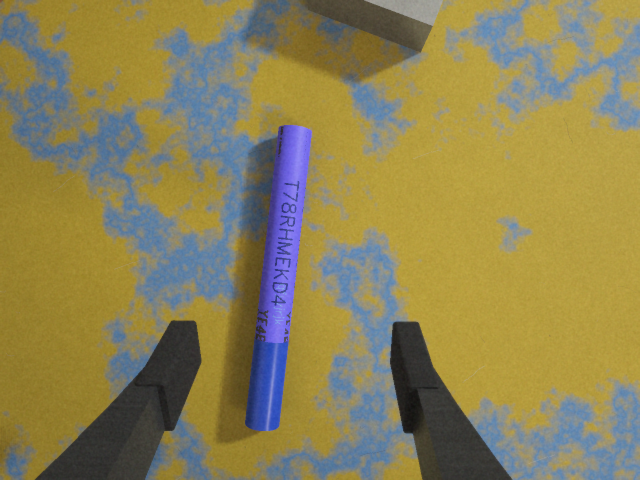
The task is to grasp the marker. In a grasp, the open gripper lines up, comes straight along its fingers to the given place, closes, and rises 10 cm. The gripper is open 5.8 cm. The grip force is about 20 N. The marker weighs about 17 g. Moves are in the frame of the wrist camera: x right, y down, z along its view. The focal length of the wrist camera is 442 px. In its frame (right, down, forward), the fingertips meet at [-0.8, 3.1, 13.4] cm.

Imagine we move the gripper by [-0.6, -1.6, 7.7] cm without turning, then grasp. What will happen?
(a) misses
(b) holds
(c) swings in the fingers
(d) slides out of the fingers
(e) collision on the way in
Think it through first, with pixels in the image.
Open fingertips: [230, 270] and [352, 271]
Their height above the table: 0.7 cm
Way in: clear.
The fingers overlap it by 1.3 cm from their tips.
Width at the pads: 1.6 cm
Once gripped, the pads press on it about 5° from head-on.
Weight: about 17 g
Center of mass: [278, 276]
The pads can hold that.
Answer: b

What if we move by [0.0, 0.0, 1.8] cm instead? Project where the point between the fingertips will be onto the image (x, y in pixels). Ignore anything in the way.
[297, 330]

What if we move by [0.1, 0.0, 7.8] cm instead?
[306, 304]

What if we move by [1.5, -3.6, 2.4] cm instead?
[339, 225]

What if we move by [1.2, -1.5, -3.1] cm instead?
[339, 307]

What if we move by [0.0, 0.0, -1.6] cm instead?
[291, 356]

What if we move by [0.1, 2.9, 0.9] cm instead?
[298, 426]
